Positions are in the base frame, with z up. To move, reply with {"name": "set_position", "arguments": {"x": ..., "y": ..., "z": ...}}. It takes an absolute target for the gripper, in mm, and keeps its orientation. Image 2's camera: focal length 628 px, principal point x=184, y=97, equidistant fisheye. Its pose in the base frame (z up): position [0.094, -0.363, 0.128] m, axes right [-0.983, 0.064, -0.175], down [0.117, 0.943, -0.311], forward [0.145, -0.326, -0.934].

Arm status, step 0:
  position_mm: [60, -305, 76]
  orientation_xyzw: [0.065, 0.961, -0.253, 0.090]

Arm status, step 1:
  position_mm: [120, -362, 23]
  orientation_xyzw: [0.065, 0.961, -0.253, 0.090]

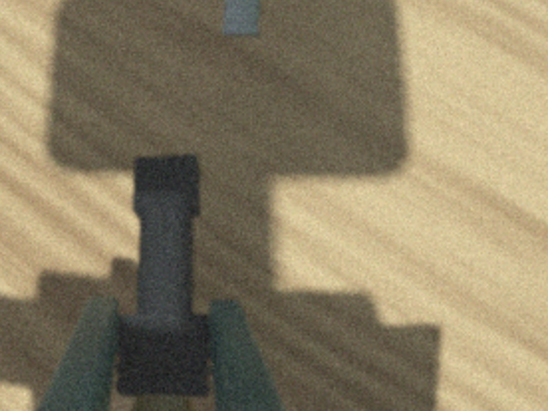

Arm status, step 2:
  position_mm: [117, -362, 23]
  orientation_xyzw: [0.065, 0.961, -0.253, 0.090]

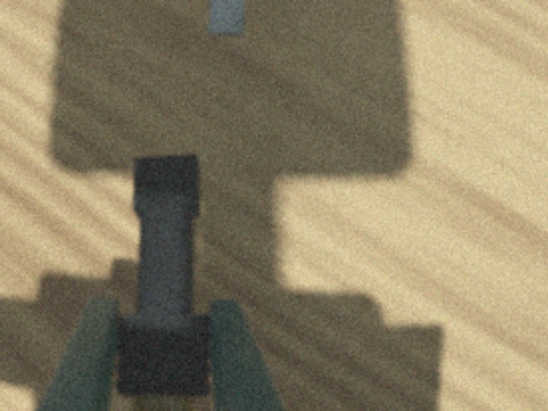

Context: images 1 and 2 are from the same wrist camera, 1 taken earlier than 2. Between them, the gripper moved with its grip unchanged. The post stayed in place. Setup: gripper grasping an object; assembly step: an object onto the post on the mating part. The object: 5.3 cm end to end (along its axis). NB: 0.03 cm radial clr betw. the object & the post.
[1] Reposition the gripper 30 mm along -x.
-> {"name": "set_position", "arguments": {"x": 87, "y": -362, "z": 23}}
